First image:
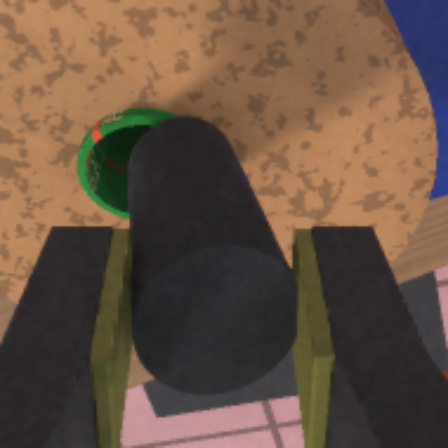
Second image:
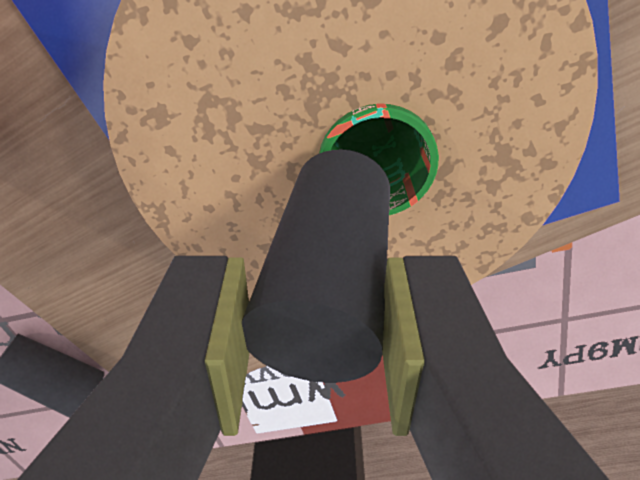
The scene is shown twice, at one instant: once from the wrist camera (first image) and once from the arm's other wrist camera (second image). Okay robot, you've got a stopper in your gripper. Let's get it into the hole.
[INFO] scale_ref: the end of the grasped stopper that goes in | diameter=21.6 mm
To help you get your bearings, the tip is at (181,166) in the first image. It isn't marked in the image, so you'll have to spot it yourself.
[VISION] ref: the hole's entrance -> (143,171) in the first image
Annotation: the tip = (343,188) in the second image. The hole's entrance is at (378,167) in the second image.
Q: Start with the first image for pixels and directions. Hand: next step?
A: Tilt the stopper's rear end 8 degrees to the left and 12 degrees away from the viewer, pivoting on its tip. Move the stopper 7 mm to the left and 5 mm away from the viewer. Then slide it straight in.
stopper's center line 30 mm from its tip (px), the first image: (207,274)
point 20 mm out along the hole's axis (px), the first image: (132,256)
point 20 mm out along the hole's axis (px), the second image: (389,216)
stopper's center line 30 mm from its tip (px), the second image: (319,299)
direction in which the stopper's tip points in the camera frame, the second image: [0.17, -0.70, 0.69]
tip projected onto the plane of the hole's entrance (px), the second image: (342,182)
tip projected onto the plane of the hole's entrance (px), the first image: (182,156)
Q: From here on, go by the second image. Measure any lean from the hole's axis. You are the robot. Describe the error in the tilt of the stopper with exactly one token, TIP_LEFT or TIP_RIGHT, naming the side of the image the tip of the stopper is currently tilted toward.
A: TIP_RIGHT
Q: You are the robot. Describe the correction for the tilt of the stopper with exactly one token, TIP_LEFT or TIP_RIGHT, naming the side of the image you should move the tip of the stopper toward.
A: TIP_LEFT
